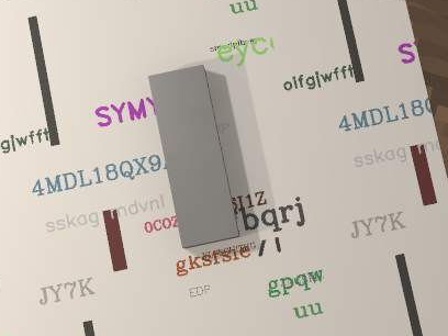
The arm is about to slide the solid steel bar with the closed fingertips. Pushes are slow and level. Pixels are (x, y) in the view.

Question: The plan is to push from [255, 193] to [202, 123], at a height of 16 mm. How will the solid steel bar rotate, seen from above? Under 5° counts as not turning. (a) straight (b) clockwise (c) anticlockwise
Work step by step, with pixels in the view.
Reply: In the view, it goes mostly up.
The center of mass is at [194, 156].
The push's line passes right of the center of mass.
Pushing up, right of the center of mass, turns it counterclockwise.
Answer: c
